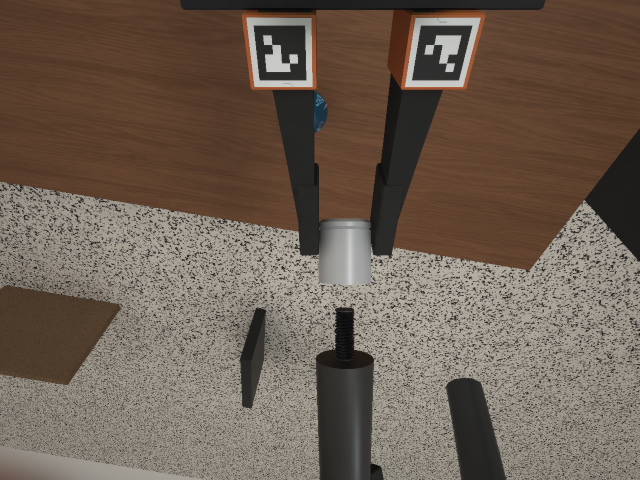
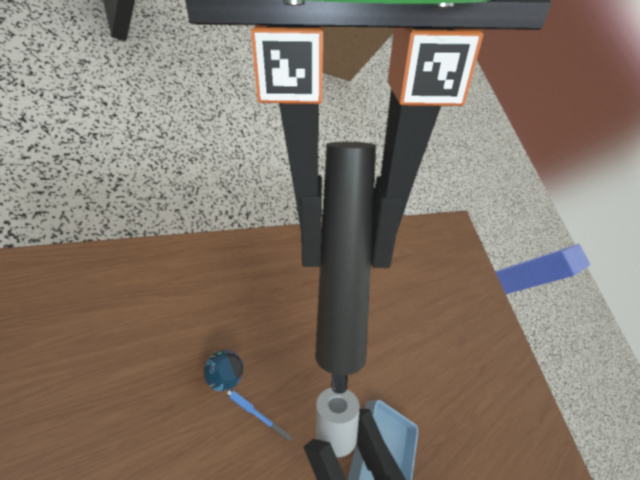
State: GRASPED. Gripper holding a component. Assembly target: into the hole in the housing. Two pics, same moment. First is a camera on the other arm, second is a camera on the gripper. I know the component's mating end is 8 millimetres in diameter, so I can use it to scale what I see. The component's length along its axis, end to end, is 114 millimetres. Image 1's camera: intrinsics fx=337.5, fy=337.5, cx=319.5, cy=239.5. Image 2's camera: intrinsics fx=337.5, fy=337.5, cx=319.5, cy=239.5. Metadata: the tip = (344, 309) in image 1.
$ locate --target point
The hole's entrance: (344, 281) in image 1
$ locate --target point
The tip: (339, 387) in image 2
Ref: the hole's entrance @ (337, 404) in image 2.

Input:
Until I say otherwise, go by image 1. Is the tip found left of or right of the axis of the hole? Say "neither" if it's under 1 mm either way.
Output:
neither
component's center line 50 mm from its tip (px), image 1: (344, 432)
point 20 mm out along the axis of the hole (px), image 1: (344, 330)
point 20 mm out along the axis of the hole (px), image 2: (339, 373)
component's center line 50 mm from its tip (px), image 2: (343, 300)
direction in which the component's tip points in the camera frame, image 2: [-0.01, 0.92, 0.40]
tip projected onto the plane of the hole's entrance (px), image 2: (338, 404)
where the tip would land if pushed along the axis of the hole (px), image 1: (344, 281)
